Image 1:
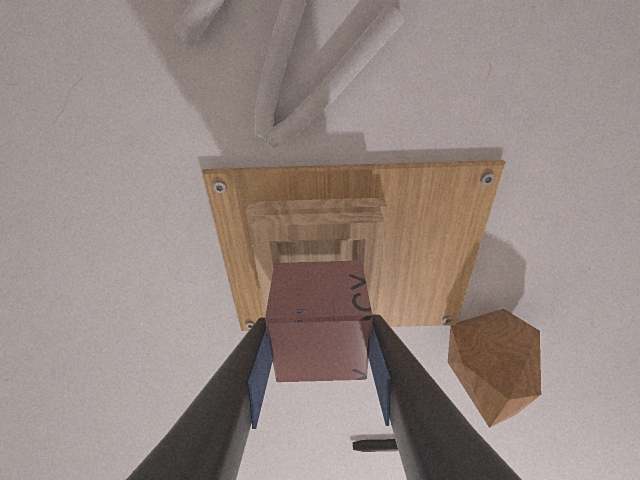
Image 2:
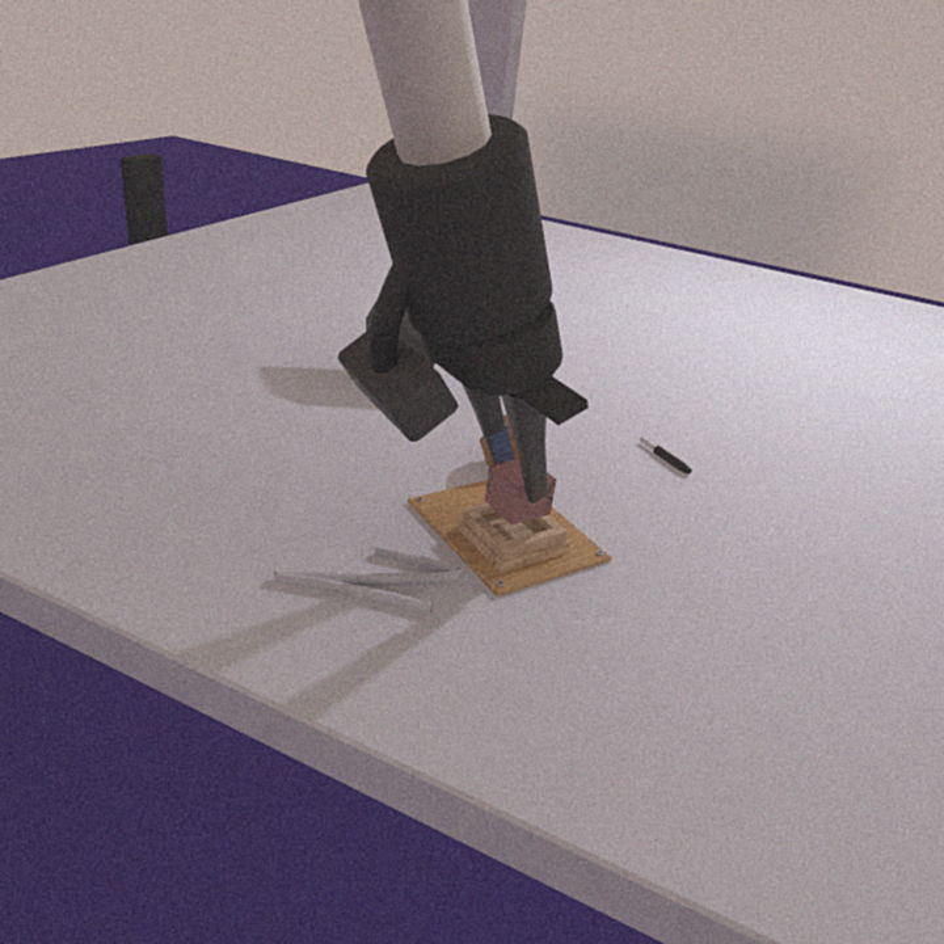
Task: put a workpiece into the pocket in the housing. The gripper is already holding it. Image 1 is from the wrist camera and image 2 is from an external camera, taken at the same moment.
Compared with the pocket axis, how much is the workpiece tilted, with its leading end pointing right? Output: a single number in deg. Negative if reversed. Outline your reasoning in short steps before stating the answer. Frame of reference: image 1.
Leading end at [319, 292]
20 mm back along its center line: [320, 338]
If it were straight, that would be at [319, 338]
The difference has a component of 0.2 px right
At about 3.39 px/mm, that's 0.2 / 3.39 = 0.1 mm
Its back end leans asin(0.1 / 20) = 0° that way
=> 0
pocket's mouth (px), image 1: [318, 276]
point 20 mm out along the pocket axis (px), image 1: [319, 317]
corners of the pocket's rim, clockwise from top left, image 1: [275, 245], [359, 243], [356, 303], [283, 305]
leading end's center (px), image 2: [517, 508]
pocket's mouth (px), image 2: [515, 519]
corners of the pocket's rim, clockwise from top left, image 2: [481, 512], [521, 502], [548, 527], [508, 538]
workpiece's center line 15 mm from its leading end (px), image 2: [520, 486]
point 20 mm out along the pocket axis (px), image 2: [519, 491]
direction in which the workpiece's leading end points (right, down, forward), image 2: [-0.10, 0.86, 0.50]
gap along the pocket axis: 8.0 mm
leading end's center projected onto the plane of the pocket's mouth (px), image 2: [515, 519]
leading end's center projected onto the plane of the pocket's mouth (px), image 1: [319, 277]
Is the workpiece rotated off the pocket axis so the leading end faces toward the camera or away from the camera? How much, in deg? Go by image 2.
0 degrees
